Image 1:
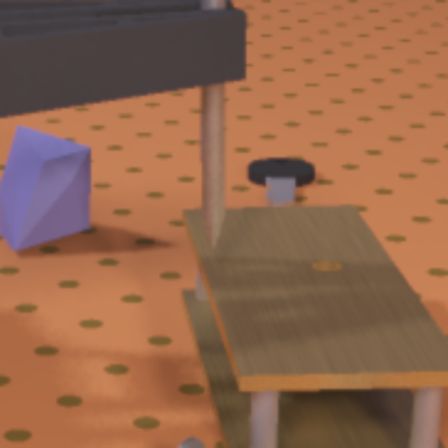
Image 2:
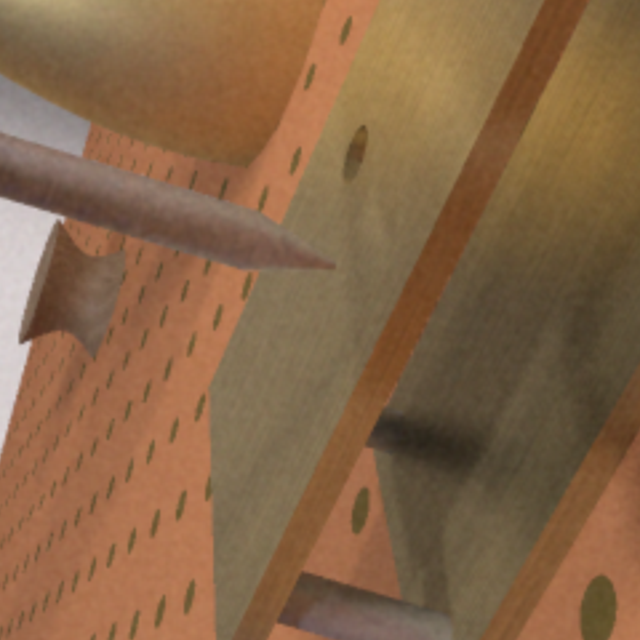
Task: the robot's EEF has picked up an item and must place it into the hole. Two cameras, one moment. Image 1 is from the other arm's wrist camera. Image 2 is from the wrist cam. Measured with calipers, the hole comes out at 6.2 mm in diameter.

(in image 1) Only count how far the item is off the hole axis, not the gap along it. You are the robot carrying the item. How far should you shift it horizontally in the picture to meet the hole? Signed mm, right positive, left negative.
+24 mm

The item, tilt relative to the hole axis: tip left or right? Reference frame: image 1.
right

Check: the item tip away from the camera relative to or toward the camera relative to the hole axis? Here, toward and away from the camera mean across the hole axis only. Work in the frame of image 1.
toward

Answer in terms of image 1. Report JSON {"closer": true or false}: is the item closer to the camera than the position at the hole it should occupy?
{"closer": true}
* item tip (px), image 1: [213, 247]
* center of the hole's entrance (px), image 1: [326, 266]
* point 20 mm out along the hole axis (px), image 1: [332, 176]
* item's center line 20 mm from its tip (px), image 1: [213, 156]
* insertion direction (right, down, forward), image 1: [0.03, 0.93, 0.37]
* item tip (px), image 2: [334, 266]
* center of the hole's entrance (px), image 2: [355, 155]
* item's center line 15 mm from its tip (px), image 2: [160, 213]
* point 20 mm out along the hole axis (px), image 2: [163, 92]
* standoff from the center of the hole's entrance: 5 mm
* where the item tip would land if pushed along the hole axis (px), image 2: [395, 285]
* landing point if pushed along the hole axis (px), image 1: [212, 270]
